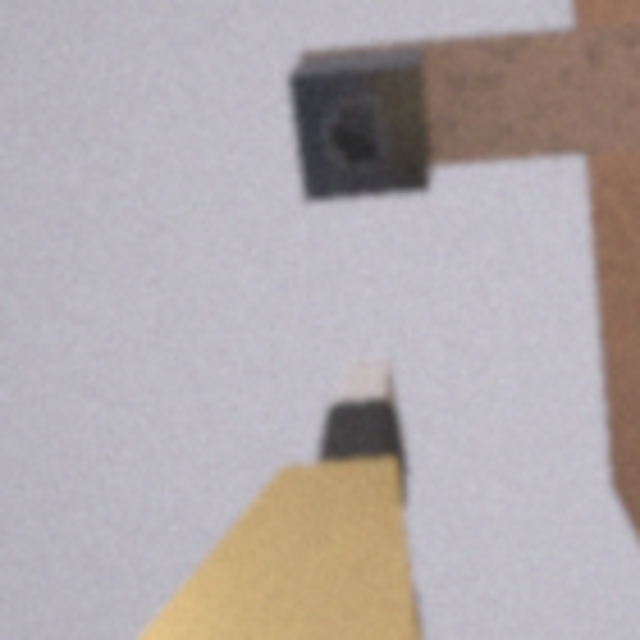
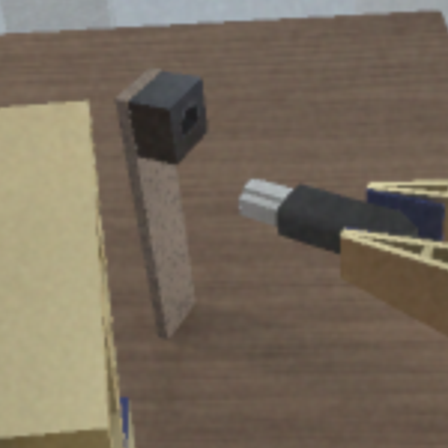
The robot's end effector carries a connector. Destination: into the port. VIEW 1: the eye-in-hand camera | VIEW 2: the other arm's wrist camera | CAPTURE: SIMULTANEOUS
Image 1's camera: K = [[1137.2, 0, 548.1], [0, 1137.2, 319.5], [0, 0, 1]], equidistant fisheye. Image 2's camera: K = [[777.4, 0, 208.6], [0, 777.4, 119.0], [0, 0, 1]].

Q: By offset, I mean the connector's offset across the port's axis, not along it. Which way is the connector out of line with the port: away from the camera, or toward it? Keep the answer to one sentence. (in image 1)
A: It is out of line away from the camera.
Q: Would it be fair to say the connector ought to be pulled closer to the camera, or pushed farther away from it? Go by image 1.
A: pulled
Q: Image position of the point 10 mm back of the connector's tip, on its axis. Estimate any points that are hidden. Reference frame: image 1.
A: [370, 422]
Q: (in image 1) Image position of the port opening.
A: [359, 134]
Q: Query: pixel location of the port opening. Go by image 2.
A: [189, 120]
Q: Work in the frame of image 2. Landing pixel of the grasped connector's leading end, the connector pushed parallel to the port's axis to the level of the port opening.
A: [144, 173]
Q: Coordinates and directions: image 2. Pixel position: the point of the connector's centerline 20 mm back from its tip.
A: [303, 213]
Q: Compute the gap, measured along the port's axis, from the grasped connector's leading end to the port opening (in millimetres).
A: 40
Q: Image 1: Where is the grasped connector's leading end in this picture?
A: [374, 386]
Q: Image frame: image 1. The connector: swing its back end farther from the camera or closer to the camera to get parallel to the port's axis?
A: Closer
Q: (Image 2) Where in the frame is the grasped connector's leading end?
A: [248, 196]
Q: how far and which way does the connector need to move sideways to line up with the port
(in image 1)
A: 13 mm left
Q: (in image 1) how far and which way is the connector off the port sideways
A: 13 mm right
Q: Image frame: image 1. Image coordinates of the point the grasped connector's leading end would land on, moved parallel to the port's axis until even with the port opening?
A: [389, 293]
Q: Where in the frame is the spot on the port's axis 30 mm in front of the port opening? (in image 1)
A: [342, 182]
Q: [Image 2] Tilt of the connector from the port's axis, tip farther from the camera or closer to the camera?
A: Farther
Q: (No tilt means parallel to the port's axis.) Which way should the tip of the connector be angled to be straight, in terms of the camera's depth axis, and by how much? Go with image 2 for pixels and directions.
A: Toward the camera, 6°
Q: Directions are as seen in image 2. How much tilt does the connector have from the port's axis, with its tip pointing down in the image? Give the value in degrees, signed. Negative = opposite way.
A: -3
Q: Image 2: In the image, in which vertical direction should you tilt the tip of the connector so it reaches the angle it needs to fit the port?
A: Down
